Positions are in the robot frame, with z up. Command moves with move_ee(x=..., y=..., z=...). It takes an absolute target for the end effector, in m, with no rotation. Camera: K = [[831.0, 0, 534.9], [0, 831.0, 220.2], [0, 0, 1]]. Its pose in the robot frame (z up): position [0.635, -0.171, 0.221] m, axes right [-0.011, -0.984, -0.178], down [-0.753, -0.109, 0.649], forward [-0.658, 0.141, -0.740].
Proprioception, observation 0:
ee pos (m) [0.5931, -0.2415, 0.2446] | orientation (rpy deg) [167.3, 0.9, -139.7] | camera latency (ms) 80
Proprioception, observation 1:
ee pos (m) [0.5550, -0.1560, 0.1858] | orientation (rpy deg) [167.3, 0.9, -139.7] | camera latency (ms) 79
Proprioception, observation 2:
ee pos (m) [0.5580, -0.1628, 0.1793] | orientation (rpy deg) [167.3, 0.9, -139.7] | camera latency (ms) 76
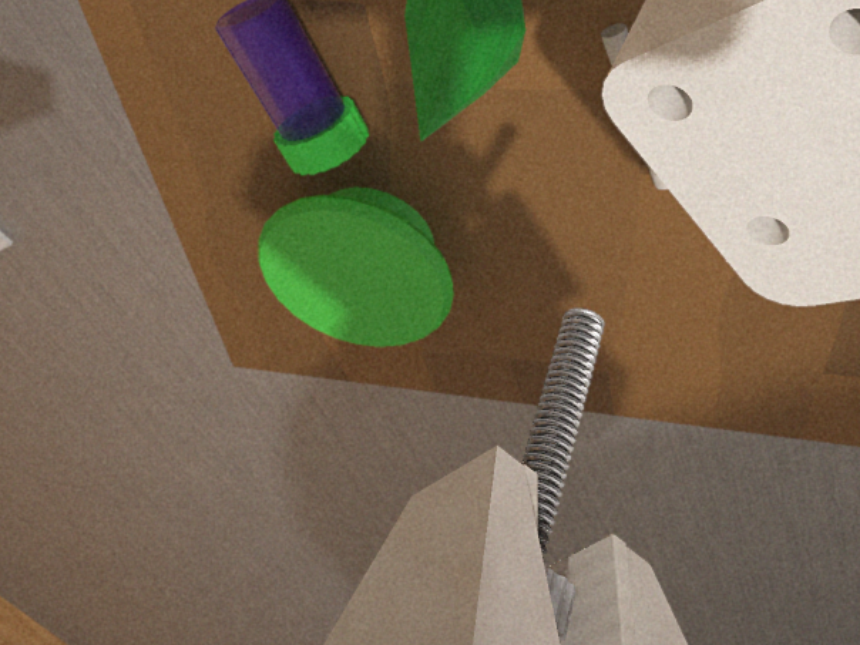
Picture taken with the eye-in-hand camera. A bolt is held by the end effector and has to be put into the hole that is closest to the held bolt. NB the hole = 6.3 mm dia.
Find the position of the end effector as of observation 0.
[0.5931, -0.2415, 0.2446]

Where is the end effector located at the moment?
[0.5580, -0.1628, 0.1793]
